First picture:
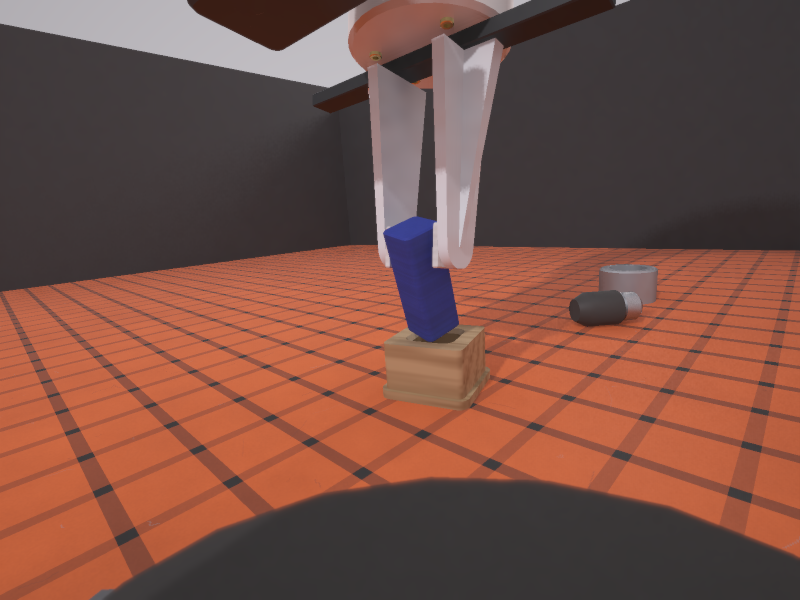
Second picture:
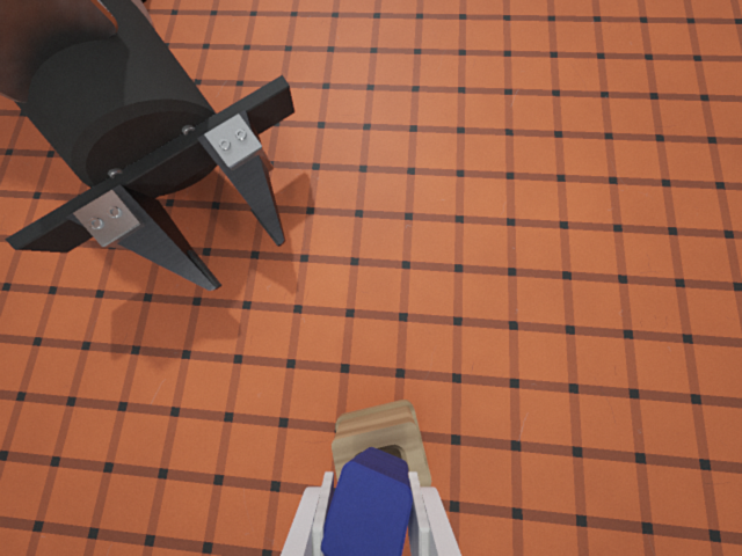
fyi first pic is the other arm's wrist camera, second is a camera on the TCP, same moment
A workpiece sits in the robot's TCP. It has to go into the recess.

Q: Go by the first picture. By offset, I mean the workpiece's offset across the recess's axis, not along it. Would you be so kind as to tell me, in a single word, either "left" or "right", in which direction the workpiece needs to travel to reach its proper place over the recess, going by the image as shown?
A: right
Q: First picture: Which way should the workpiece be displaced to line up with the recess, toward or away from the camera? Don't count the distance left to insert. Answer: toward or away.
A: away
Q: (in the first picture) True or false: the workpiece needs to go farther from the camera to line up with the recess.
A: True
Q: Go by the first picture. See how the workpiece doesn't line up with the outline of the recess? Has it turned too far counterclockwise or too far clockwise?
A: clockwise
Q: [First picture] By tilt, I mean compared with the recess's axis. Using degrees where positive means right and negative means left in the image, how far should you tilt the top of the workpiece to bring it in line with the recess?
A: 8°
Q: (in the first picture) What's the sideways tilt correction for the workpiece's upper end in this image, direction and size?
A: Right, 8°
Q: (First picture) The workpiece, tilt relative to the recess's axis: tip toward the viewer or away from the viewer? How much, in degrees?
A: Away, 19 degrees
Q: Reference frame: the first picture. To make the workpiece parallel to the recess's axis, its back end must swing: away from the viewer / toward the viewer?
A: Away
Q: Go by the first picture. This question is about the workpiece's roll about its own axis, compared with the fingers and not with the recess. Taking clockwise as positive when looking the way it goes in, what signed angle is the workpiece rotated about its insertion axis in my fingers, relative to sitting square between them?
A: 19°
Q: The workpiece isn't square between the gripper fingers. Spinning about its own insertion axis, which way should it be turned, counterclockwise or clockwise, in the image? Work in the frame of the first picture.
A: counterclockwise
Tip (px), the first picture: (433, 327)
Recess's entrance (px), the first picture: (435, 334)
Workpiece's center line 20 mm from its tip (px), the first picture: (424, 288)
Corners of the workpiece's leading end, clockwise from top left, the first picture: (408, 329), (435, 312), (459, 324), (431, 343)
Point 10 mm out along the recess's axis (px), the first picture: (434, 312)
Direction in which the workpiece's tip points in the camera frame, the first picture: [0.22, 0.84, 0.49]
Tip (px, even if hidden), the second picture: (381, 479)
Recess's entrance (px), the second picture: (382, 478)
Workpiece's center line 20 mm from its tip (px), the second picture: (377, 491)
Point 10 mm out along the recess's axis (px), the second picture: (382, 495)
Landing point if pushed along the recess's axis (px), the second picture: (381, 473)
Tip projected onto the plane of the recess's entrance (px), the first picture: (434, 335)
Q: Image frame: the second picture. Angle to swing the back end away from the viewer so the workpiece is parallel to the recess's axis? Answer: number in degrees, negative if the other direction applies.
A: +20
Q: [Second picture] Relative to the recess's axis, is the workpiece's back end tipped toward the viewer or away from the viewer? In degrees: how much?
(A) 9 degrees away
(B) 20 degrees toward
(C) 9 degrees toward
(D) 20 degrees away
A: B
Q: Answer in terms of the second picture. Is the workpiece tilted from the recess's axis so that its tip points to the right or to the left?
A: Right
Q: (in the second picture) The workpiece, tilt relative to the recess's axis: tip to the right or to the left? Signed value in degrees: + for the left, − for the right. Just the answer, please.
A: -4
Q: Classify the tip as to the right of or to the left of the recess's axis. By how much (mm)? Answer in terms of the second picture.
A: Left, 0.4 mm
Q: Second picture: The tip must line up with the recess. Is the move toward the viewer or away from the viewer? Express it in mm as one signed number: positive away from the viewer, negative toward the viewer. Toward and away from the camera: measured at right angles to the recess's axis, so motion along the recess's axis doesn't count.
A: +1.9
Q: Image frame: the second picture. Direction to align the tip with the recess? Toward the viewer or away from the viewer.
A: Away
